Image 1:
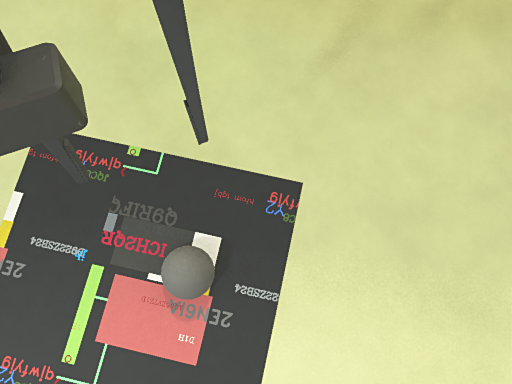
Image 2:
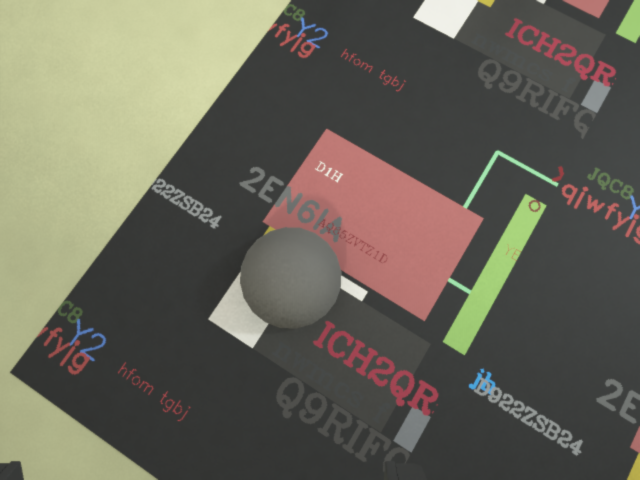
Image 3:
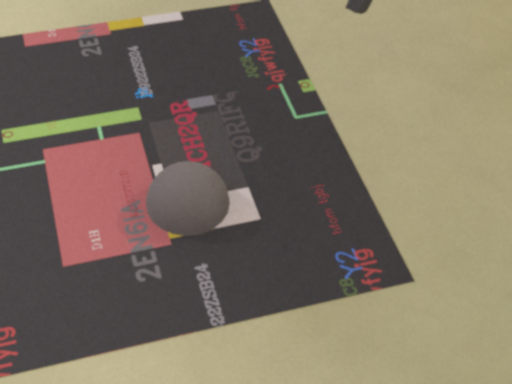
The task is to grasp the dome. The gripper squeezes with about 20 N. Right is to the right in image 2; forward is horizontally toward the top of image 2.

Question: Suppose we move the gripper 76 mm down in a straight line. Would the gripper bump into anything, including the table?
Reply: No
